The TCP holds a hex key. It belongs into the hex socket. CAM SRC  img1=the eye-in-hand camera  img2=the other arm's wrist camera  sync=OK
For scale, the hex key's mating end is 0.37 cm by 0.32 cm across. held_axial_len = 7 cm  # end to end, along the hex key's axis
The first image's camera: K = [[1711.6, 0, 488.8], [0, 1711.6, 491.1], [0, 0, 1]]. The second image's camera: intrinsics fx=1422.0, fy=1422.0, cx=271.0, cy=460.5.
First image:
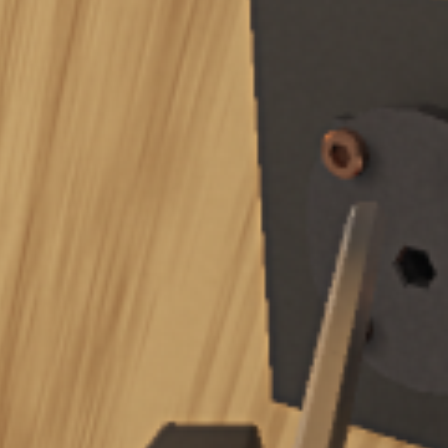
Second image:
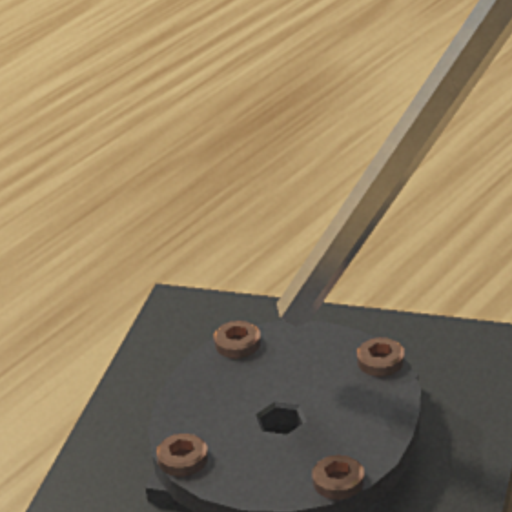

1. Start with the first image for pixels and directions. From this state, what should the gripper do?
Tilt the hex key's back end 17.7° toward the top of the picture and 24.8° further from the camera, pivoting on its tip. Move the hex key 7 mm toward the bottom of the picture and 4 mm further from the camera. Then guide it straight in.

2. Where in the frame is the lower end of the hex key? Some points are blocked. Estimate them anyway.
(368, 217)

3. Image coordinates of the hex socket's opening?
(415, 269)

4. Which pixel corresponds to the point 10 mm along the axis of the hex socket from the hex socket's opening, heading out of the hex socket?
(356, 304)

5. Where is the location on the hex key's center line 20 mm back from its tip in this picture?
(348, 307)

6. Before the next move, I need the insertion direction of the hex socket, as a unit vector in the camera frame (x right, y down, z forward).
[0.52, -0.42, 0.74]

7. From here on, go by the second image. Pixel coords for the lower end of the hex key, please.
(291, 314)

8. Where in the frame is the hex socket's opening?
(281, 418)

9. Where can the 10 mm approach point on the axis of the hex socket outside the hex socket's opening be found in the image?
(274, 337)

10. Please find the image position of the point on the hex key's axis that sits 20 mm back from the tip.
(389, 172)

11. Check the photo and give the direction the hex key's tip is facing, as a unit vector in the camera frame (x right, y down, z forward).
[-0.42, 0.56, 0.71]

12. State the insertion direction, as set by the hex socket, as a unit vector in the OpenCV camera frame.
[0.06, 0.74, 0.67]

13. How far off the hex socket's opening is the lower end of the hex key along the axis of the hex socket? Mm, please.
7 mm

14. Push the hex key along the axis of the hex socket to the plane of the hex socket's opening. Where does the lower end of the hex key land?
(295, 369)

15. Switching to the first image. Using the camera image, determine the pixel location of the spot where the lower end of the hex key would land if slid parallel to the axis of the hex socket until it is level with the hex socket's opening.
(409, 194)
